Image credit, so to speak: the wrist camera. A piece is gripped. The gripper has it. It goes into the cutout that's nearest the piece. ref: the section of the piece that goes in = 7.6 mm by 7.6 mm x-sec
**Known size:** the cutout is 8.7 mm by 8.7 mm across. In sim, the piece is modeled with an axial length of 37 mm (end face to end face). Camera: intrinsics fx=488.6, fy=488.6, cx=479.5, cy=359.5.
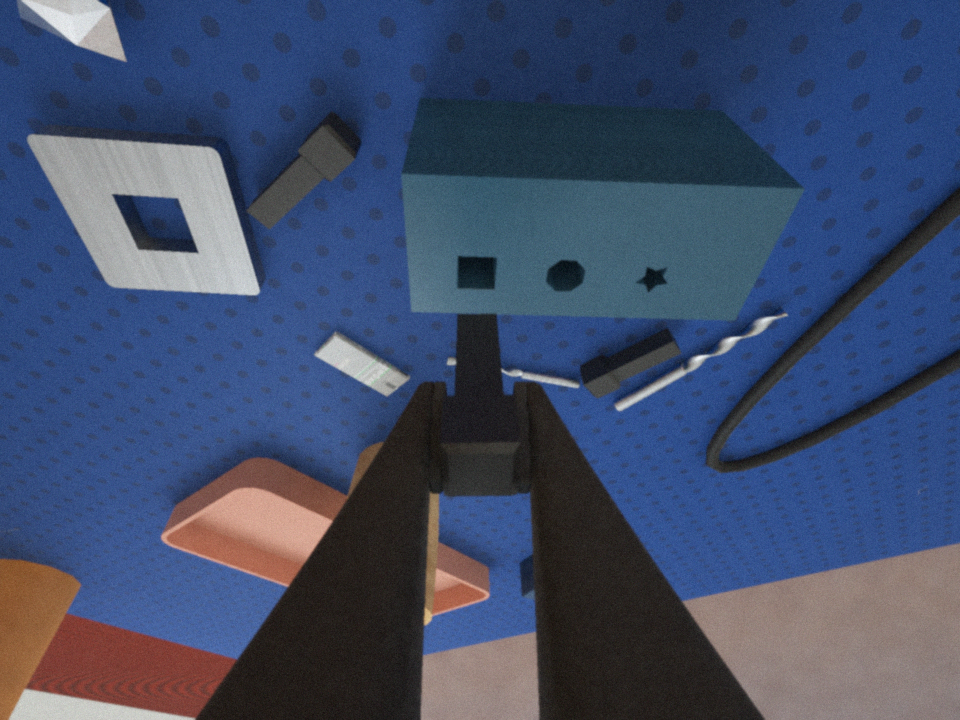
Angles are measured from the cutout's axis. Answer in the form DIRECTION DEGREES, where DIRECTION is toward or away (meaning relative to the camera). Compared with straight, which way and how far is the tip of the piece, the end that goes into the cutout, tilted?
away 9
